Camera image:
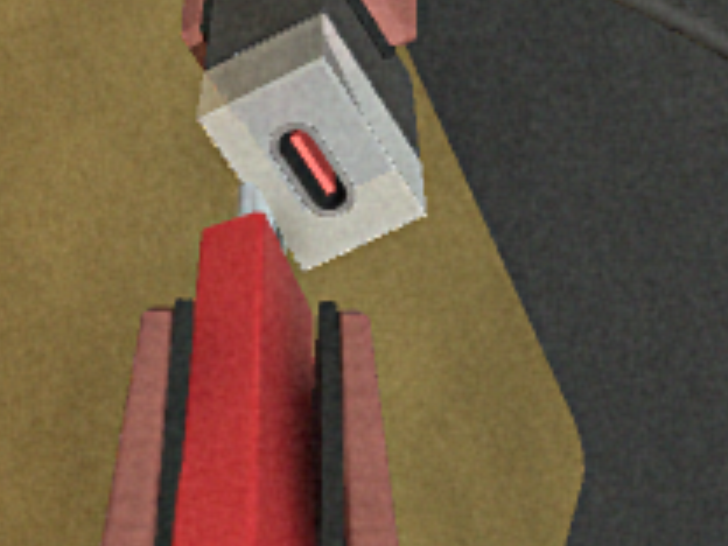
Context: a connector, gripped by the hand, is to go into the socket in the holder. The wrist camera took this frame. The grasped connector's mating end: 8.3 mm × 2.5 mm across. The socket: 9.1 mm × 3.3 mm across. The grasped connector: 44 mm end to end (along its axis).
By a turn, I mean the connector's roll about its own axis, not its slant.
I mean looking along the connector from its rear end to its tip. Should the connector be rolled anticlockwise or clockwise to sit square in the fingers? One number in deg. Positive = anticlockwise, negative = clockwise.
-23.3
